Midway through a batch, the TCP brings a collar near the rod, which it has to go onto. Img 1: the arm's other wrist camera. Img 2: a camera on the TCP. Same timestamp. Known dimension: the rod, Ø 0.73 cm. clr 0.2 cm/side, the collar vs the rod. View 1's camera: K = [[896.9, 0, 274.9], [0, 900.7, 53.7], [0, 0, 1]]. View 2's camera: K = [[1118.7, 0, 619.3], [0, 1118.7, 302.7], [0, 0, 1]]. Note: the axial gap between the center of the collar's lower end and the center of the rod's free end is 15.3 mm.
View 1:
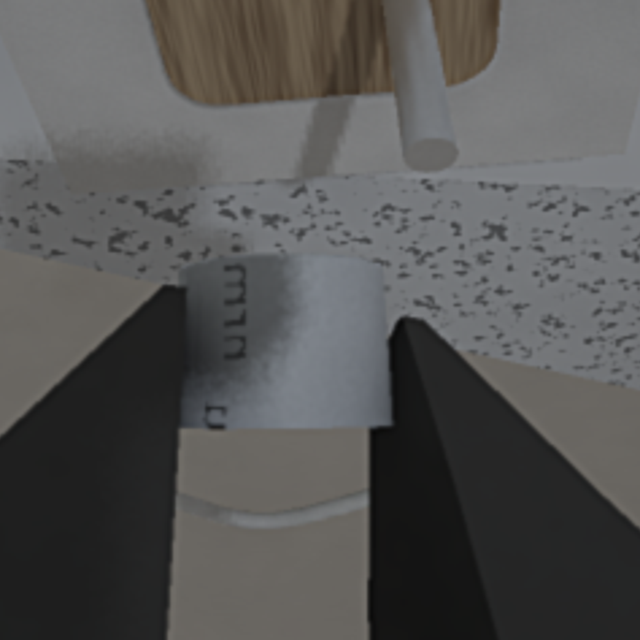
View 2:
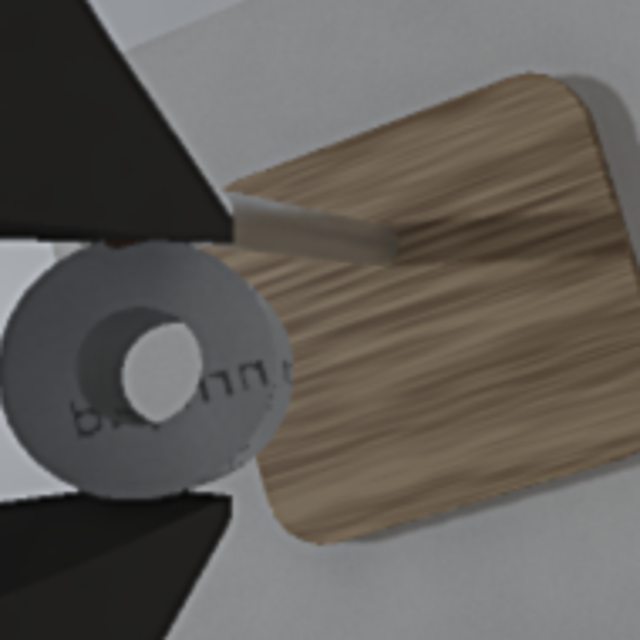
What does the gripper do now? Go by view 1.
Tilt the collar's tail end 2.1° right and 24.0° towards the camera, pivoting on its leading end. Shift the collar 20.1 mm right. Then push it straight on.
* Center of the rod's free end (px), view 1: [430, 155]
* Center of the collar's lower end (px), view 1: [280, 269]
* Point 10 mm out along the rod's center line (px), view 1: [441, 218]
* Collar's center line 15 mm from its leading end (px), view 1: [282, 401]
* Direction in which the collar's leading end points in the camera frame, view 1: [-0.01, -0.93, 0.37]
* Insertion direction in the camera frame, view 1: [0.00, -0.70, 0.71]
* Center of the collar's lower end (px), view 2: [177, 374]
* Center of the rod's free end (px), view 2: [206, 216]
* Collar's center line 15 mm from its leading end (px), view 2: [145, 367]
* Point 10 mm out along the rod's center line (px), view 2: [156, 208]
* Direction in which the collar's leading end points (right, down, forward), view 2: [-0.18, 0.11, 0.98]
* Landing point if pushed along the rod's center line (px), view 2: [252, 369]
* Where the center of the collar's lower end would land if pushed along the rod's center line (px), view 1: [280, 169]
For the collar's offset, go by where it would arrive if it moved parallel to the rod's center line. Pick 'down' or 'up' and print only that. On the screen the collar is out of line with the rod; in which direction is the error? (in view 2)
down
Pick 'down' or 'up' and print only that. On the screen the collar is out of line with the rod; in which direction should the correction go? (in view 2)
up
